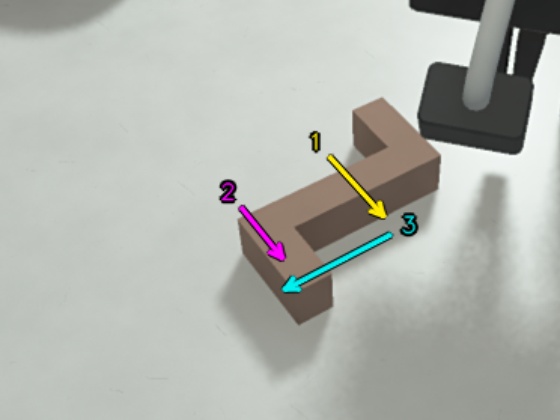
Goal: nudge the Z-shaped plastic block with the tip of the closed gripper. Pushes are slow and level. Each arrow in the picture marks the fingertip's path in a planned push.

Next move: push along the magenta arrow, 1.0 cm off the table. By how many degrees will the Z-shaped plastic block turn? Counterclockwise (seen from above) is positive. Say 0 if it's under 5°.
23
